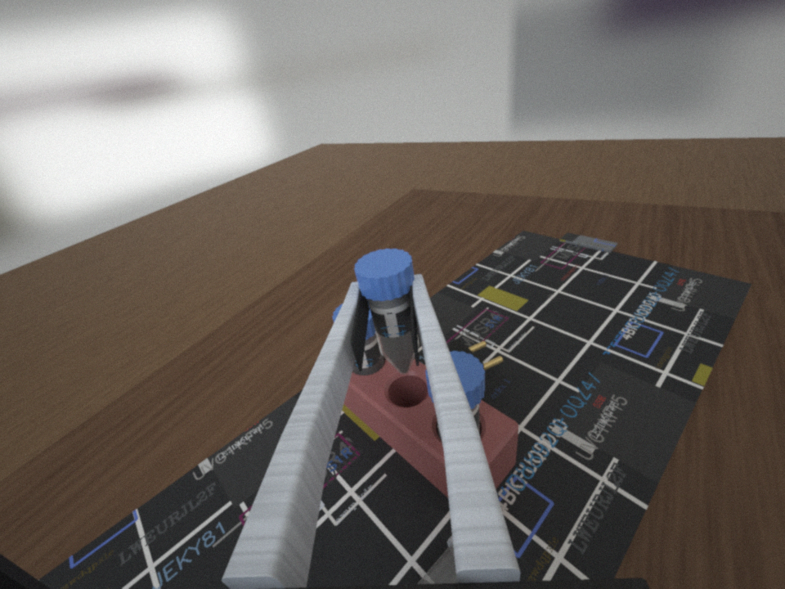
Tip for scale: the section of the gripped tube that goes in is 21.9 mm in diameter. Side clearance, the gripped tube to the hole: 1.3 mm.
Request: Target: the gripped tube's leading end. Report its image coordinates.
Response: [404, 371]
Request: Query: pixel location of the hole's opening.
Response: [407, 388]
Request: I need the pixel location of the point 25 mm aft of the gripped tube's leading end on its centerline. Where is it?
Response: [398, 339]
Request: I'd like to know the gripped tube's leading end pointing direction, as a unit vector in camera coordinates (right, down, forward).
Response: [0.16, 0.81, 0.56]
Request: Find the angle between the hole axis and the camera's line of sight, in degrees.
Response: 41 degrees
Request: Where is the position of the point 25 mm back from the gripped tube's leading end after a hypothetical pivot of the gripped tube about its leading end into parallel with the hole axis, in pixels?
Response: [398, 339]
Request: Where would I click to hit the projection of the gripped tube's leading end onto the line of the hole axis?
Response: [404, 372]
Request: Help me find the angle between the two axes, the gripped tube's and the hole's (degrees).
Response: 1 degree
